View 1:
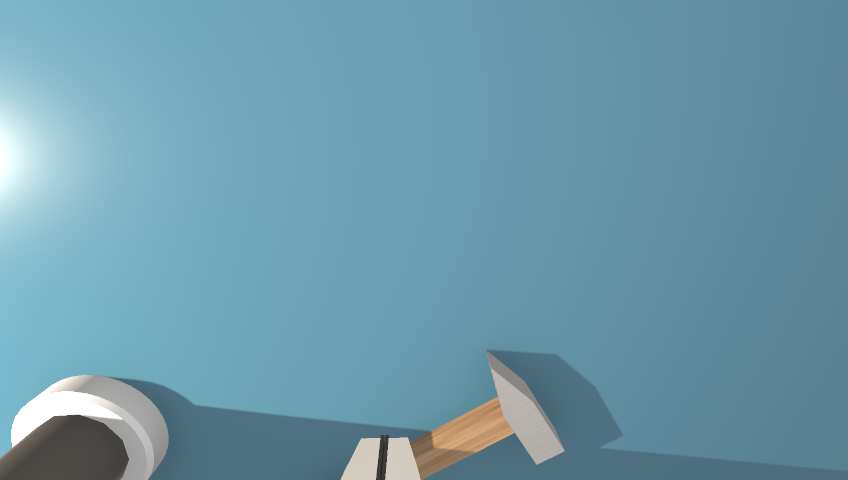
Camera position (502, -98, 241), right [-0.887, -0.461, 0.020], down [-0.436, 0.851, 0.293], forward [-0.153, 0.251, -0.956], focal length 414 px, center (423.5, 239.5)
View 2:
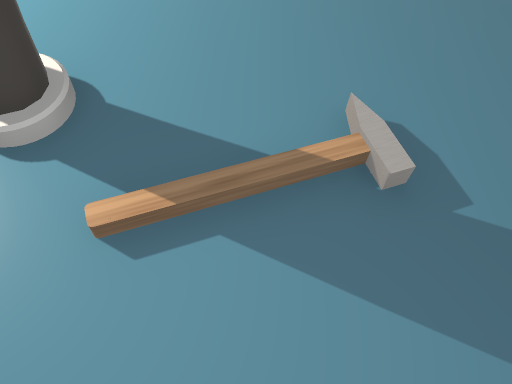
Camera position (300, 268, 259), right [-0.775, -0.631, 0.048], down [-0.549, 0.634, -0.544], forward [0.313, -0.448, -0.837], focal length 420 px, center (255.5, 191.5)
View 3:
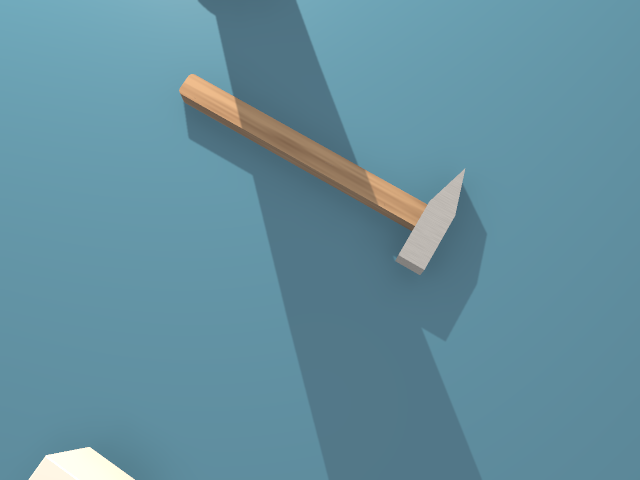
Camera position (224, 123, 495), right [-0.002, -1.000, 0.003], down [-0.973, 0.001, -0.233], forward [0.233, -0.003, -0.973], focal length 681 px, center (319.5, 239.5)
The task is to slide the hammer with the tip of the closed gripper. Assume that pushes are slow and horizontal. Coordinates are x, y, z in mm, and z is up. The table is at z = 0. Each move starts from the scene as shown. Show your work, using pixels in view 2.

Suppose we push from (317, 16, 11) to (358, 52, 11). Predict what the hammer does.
Center of mass: (357, 150)
Path: (427, 148) to (359, 148)
Looking along the push, its line passes 1 mm right of the center of mass.
That leaves almost no lever to turn it.
Answer: It slides along with almost no turn.

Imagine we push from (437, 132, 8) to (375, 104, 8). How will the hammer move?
Center of mass: (357, 150)
Path: (211, 159) to (300, 180)
Looking along the push, its line passes 39 mm right of the center of mass.
Pushing on the right turns it counterclockwise.
Answer: It slides, and turns counterclockwise by about 25° (seen from above).
